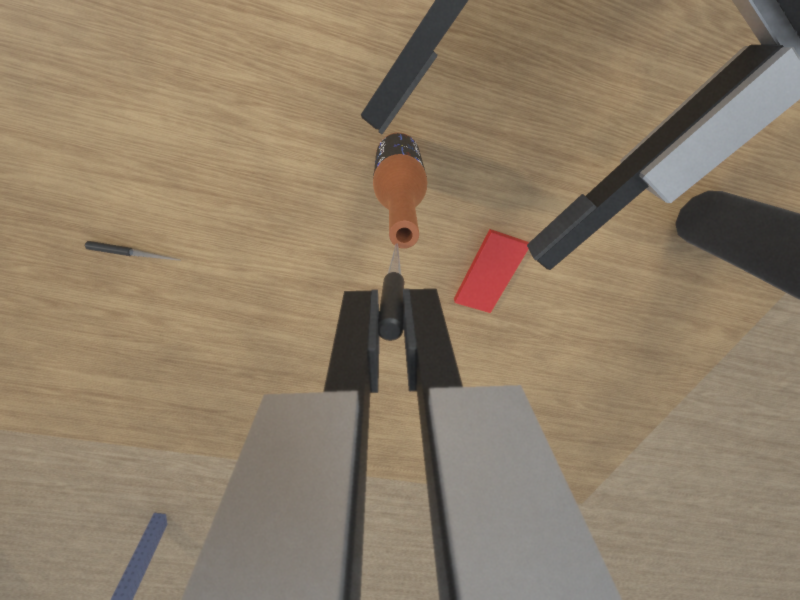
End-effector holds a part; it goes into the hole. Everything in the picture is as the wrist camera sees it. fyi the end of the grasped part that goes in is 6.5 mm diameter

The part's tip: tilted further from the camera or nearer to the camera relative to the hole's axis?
Further
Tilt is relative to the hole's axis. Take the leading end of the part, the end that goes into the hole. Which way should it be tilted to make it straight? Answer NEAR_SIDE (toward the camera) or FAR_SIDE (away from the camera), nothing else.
NEAR_SIDE
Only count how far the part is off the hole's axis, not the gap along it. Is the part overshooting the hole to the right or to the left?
left
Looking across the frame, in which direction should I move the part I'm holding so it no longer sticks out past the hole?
To the right.
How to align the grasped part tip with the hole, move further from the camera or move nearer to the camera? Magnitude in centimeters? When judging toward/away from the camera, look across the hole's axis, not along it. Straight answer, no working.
0.47 cm nearer
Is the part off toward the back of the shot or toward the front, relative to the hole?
Toward the back
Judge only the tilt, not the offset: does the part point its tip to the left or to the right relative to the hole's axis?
Right
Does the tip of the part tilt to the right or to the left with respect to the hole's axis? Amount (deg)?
2 deg right
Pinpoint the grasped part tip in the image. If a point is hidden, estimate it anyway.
[396, 244]
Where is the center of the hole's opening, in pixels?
[404, 235]
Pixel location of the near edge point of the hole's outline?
[403, 227]
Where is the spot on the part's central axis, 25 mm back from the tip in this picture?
[395, 263]
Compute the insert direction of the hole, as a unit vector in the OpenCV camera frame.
[-0.02, -0.56, 0.83]
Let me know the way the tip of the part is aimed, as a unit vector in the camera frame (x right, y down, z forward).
[0.02, -0.45, 0.89]
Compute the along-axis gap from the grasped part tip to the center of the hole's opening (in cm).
0.02
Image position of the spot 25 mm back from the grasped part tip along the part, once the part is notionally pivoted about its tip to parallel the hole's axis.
[397, 269]
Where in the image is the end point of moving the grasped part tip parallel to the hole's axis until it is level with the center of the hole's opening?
[396, 244]
